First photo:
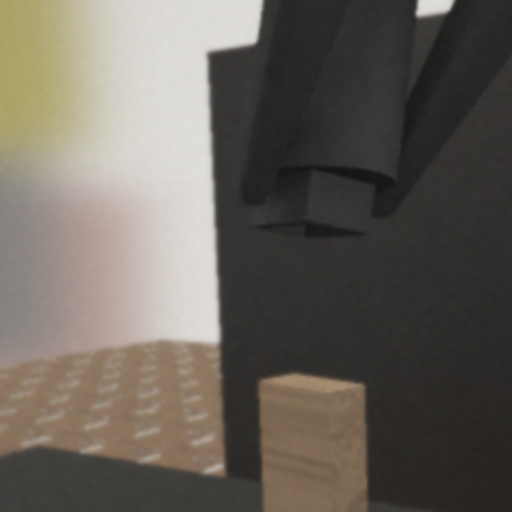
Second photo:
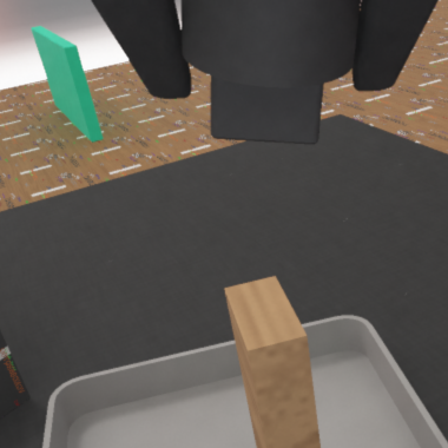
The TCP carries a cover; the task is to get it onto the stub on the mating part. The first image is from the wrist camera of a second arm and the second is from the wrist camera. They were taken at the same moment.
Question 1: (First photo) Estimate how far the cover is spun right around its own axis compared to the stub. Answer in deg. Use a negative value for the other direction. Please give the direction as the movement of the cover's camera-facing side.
-14
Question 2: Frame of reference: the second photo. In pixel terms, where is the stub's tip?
[262, 310]
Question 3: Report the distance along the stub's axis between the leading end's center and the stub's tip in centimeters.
2.5 cm
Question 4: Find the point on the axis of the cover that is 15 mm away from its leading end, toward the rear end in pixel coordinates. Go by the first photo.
[318, 144]
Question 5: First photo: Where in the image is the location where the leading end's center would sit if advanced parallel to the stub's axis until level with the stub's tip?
[311, 375]
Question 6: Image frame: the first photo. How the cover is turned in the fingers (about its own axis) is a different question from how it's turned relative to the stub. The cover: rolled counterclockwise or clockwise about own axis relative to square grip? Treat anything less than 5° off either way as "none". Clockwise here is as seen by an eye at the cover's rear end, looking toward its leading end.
none
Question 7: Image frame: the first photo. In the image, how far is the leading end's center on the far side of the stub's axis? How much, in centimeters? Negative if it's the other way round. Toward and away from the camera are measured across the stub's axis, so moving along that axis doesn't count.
0.7
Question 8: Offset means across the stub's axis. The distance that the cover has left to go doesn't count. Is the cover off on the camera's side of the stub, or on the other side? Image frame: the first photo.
the other side
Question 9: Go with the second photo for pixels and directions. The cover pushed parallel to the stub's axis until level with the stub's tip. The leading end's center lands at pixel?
[287, 283]
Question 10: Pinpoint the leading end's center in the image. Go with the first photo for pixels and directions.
[307, 230]
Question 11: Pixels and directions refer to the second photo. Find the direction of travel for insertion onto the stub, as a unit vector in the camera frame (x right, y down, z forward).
[0.12, 0.83, 0.55]
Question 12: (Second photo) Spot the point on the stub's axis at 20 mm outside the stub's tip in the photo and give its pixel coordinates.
[240, 177]
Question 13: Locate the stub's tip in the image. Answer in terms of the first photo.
[310, 382]
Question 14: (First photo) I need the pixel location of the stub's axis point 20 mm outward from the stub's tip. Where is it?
[307, 262]
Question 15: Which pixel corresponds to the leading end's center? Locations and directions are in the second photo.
[264, 117]
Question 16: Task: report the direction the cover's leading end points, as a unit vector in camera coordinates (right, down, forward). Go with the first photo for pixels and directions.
[-0.12, 0.99, 0.01]
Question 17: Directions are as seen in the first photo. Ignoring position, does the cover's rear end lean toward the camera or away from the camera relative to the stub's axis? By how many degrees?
7° away
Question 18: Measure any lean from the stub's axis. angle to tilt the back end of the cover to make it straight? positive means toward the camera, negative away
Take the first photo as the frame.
+7°
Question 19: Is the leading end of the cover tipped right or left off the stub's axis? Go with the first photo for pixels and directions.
Left
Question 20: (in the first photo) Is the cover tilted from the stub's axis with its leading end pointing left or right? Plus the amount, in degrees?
9° left
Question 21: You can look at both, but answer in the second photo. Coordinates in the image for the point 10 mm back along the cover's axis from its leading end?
[269, 33]
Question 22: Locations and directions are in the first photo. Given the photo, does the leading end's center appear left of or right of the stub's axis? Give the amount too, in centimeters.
0.0 cm
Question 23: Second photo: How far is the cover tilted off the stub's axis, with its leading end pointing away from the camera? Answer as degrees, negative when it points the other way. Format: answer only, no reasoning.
-1
